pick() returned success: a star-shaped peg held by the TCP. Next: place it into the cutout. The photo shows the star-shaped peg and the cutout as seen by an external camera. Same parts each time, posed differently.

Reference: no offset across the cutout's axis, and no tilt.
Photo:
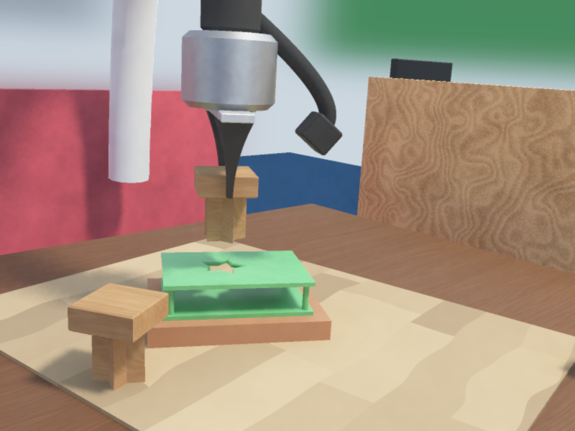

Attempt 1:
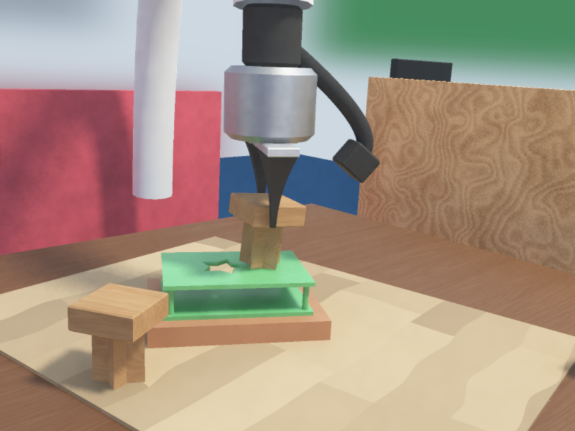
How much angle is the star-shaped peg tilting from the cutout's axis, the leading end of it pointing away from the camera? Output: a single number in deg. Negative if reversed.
-0.4
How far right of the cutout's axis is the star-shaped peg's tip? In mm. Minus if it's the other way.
30.6
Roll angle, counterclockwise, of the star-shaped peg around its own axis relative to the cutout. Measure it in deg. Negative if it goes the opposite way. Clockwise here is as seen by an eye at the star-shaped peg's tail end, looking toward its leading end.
17.4
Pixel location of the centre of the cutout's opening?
[222, 265]
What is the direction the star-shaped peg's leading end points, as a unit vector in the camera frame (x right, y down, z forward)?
[-0.12, 0.97, 0.23]

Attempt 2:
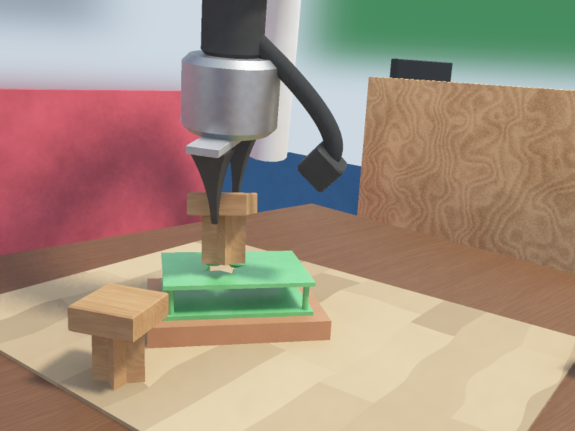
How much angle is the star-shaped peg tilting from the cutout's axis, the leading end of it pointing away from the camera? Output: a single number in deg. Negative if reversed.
-11.4
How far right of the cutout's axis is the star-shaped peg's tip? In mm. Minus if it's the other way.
0.3
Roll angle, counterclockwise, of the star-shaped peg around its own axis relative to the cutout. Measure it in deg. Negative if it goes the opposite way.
-20.1
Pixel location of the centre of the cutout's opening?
[222, 265]
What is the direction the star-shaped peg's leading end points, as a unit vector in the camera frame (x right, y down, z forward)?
[-0.01, 1.00, 0.04]

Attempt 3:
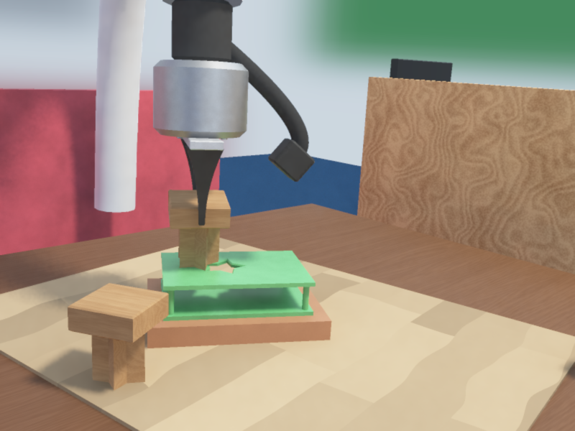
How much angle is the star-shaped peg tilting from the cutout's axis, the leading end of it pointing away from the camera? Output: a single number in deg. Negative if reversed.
5.7
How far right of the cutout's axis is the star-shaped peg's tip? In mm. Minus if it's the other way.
-20.7
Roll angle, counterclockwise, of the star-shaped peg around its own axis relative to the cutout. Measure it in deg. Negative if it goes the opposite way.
0.0
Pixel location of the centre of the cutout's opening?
[222, 265]
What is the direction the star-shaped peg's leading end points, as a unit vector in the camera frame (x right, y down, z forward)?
[-0.07, 0.94, 0.33]

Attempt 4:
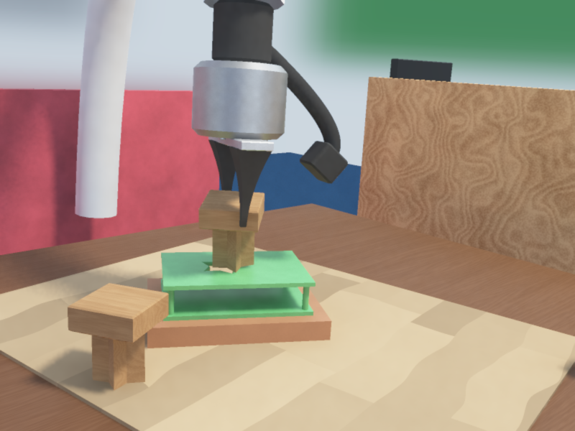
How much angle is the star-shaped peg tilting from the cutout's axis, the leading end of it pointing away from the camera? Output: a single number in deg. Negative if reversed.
7.2
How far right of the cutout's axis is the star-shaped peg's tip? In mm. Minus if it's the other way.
7.8
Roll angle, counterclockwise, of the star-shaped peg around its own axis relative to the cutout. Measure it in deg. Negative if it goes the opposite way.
-15.9
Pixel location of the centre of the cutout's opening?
[222, 265]
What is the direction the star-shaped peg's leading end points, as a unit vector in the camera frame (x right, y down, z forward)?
[-0.04, 0.93, 0.36]

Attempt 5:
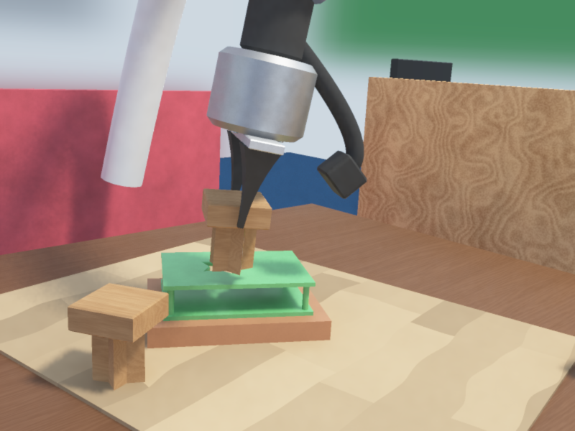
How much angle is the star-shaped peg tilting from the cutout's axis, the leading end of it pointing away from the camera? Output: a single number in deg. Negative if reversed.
2.0
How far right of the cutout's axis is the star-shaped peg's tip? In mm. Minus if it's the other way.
5.6
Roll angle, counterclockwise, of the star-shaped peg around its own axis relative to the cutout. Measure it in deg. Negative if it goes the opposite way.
0.0
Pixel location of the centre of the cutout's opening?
[222, 265]
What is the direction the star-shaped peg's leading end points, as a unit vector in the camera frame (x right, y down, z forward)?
[-0.12, 0.96, 0.26]

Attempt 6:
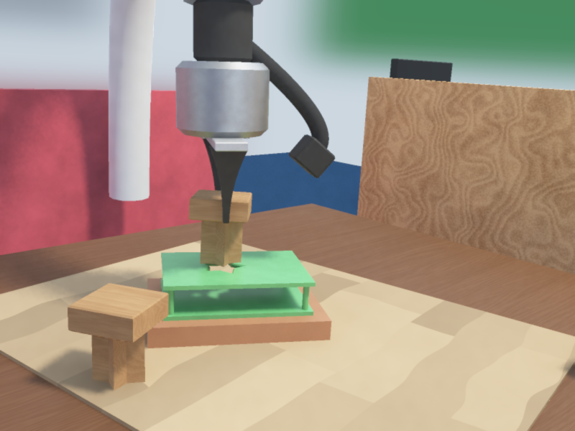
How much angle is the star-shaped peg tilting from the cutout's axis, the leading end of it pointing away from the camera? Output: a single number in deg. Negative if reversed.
-2.6
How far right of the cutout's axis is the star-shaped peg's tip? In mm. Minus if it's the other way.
-2.6
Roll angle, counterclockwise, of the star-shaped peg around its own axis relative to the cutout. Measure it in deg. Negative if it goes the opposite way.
-12.8
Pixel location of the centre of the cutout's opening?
[222, 265]
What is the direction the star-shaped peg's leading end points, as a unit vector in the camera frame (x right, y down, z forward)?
[-0.06, 0.98, 0.19]
